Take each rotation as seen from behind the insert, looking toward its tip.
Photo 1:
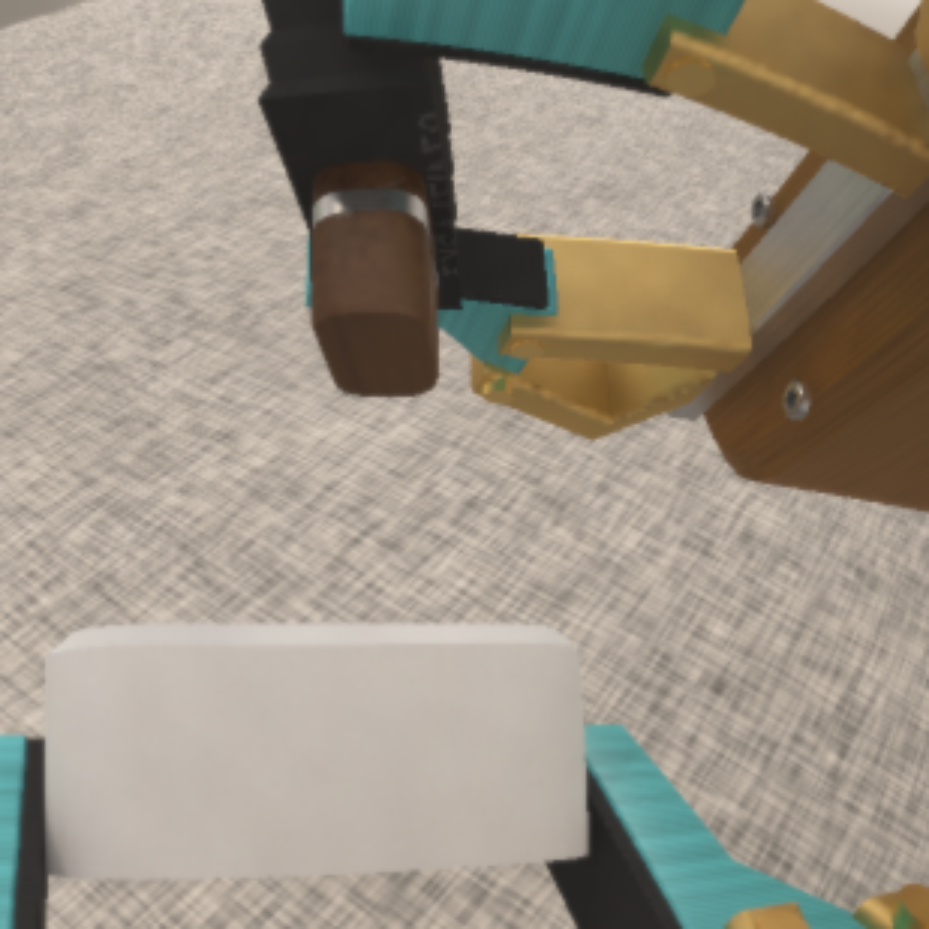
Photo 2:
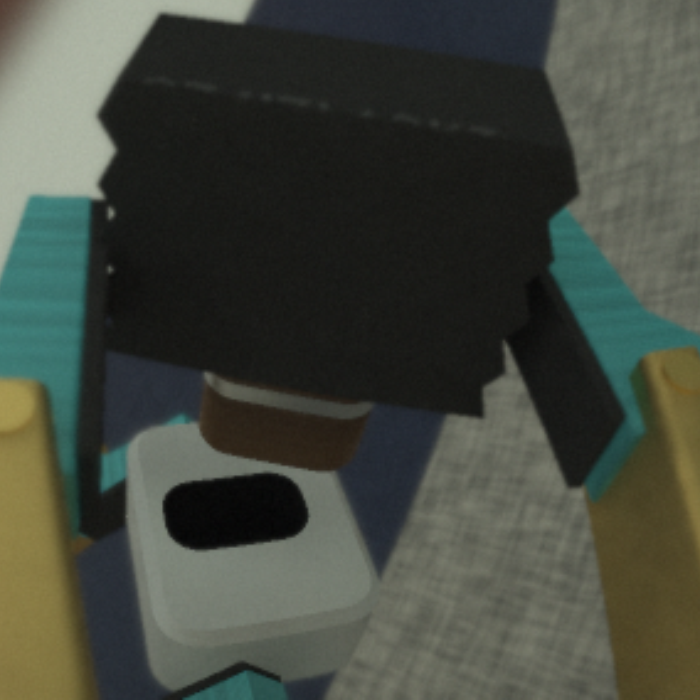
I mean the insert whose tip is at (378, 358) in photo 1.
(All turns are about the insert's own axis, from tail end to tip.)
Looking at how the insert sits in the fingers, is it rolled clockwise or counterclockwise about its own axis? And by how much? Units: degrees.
clockwise, 16°
